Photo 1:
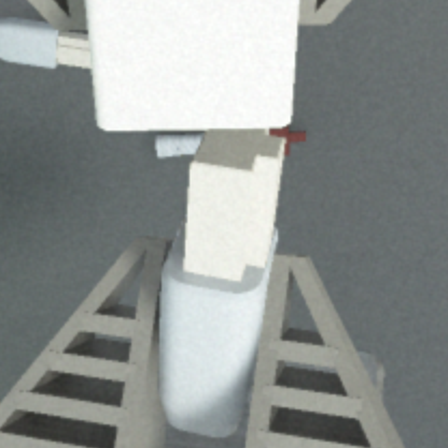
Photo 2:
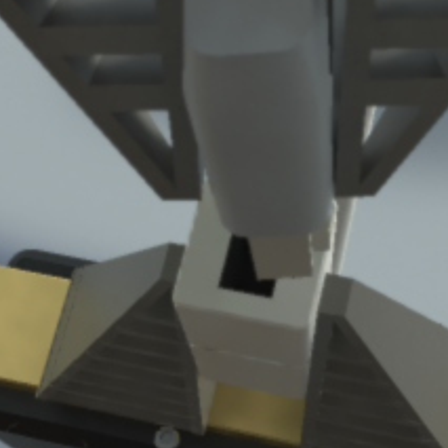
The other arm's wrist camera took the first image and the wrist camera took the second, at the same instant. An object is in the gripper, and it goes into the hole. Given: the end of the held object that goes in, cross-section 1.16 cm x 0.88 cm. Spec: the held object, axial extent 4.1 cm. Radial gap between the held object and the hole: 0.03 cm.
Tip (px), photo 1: (232, 140)
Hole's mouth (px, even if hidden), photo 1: (193, 81)
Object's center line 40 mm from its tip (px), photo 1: (208, 391)
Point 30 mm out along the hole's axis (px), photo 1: (196, 295)
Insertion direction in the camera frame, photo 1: [-0.03, -0.77, -0.63]
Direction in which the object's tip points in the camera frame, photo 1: [0.04, -0.79, -0.61]
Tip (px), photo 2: (284, 235)
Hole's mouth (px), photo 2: (255, 250)
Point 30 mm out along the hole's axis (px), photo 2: (241, 119)
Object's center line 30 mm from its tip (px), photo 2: (261, 73)
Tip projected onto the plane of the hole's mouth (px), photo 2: (285, 261)
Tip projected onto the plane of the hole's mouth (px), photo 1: (233, 77)
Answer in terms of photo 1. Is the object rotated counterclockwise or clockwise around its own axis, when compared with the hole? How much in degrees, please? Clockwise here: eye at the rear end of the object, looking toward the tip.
Counterclockwise, 14°
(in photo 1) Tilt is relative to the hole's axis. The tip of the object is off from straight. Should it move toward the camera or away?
toward
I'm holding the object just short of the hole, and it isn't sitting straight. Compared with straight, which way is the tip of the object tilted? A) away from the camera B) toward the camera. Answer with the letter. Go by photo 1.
A
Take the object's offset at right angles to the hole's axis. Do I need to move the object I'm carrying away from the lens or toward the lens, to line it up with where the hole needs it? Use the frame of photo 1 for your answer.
I need to move it toward the lens.
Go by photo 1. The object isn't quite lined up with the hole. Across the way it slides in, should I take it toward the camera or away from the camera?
toward
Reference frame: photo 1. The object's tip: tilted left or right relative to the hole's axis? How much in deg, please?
Right, 4°
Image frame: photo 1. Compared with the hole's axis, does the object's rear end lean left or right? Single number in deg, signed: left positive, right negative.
4
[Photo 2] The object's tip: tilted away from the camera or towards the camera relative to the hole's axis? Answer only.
Towards
